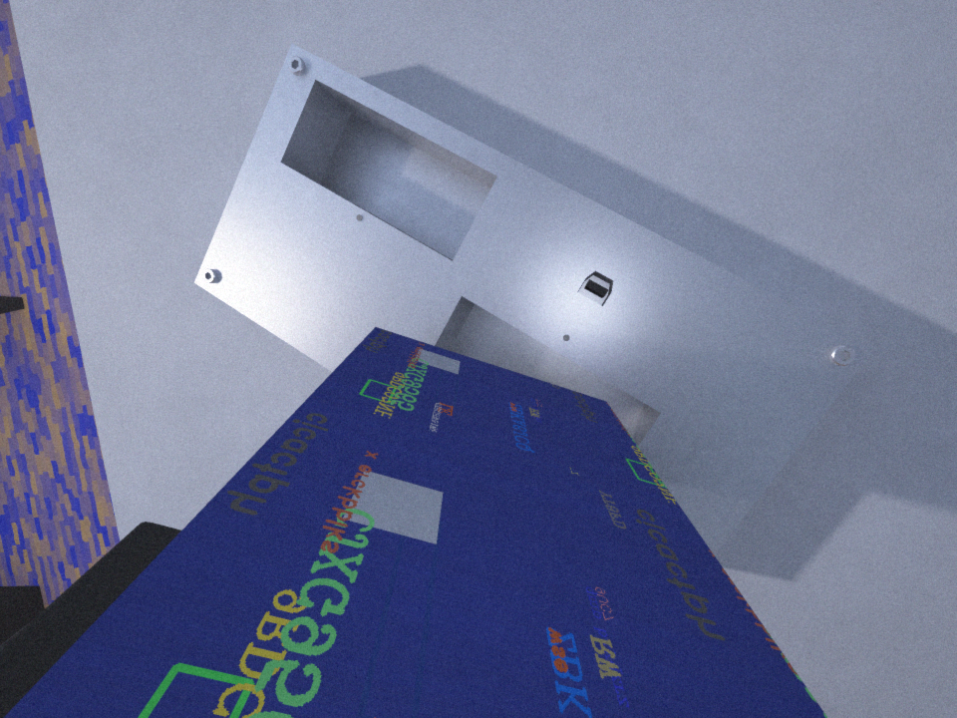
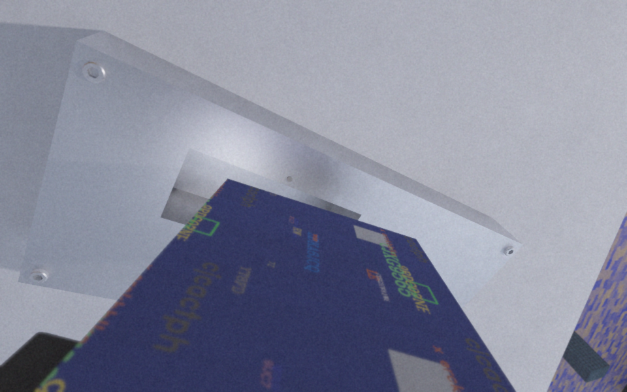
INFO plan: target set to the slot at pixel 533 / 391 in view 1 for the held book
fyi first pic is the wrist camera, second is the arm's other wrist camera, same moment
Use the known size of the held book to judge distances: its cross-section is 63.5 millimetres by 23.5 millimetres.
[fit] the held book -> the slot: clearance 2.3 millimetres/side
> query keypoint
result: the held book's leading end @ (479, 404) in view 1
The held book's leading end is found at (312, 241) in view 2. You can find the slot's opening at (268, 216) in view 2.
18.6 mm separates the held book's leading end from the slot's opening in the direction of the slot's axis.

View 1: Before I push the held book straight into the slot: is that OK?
Not yet. Swing the held book's tail end 12 degrees left and 13 degrees up in the image, pivoting on its leading end. Twist it 10 degrees clockwise, as seen from its tail end. Shift the held book 13 mm right. Then slide it straight in.
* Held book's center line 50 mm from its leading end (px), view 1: (480, 540)
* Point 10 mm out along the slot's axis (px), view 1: (530, 397)
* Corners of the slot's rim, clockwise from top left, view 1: (461, 296), (661, 413), (607, 490), (419, 372)
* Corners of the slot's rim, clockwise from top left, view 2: (189, 147), (361, 214), (326, 265), (160, 217)
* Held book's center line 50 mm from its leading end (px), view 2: (312, 356)
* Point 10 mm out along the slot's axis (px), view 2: (271, 232)
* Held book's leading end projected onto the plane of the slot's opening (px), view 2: (302, 210)
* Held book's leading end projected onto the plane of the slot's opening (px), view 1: (492, 392)

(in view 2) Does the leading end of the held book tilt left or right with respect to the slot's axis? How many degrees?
Right, 10 degrees
